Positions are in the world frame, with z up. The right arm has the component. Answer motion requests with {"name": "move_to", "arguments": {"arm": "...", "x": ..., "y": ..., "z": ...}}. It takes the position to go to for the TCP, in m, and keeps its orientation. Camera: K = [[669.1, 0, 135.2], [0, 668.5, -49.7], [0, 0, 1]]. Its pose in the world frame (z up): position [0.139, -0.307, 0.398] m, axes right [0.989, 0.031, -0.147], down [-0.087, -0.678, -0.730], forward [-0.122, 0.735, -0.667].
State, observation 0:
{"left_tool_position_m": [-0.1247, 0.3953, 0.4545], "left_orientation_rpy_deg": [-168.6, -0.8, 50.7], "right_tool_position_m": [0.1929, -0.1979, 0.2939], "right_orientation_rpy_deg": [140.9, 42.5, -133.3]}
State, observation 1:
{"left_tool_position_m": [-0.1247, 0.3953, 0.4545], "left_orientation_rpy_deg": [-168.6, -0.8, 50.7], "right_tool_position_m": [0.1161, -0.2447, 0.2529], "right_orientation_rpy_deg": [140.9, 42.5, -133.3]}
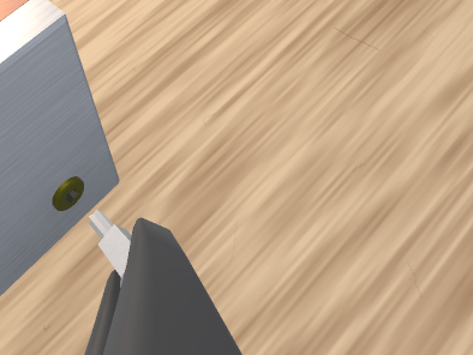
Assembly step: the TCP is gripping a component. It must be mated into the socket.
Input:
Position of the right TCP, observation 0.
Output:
[0.1929, -0.1979, 0.2939]
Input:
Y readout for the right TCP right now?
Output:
-0.2447 m
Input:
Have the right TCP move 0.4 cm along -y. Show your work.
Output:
Now at [0.1161, -0.2447, 0.2529]
Move by [0.0000, -0.0040, 0.0000]
x: 0.1161 + 0.0000 = 0.1161
y: -0.2447 - 0.0040 = -0.2487
z: 0.2529 + 0.0000 = 0.2529
Answer: {"name": "move_to", "arguments": {"arm": "right", "x": 0.1161, "y": -0.2487, "z": 0.2529}}
